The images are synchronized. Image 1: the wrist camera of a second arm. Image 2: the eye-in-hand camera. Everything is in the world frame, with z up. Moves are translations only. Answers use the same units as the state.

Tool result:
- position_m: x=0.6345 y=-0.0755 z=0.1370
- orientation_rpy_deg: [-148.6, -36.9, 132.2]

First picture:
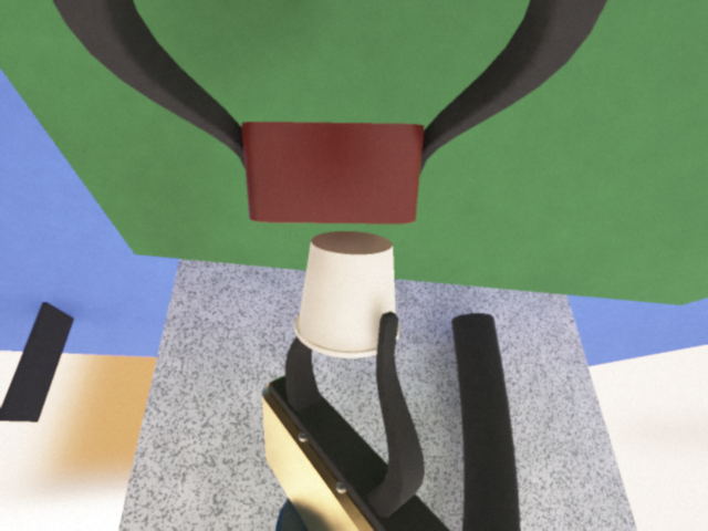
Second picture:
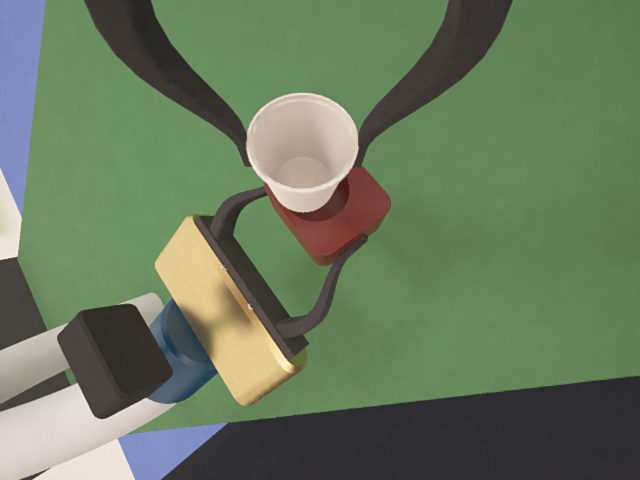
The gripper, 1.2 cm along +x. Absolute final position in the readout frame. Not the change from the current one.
x=0.6465 y=-0.0755 z=0.1370
